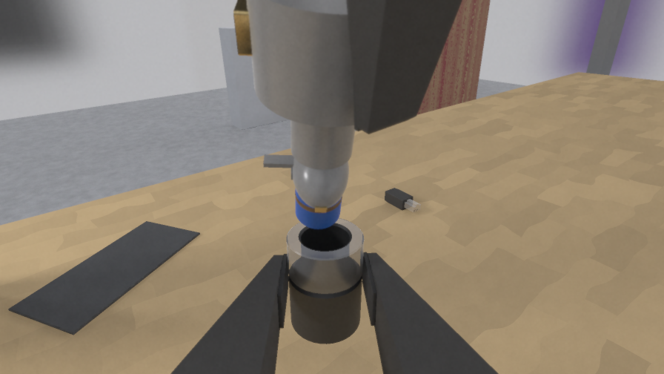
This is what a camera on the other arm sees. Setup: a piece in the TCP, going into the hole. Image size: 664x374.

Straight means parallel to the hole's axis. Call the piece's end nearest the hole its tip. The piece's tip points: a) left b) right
a
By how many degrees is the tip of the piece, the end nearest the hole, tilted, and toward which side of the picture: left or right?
3° to the left
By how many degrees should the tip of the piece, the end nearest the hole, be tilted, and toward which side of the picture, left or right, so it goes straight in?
3° to the right
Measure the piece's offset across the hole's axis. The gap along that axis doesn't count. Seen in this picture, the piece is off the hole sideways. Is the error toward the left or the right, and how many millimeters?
Toward the left, 2.3 mm
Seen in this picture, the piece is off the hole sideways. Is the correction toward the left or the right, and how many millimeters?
Toward the right, 2.3 mm
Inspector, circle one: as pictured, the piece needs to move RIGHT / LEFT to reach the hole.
Right
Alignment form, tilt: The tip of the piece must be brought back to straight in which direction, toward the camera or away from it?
The tip must be brought back 20° toward the camera.
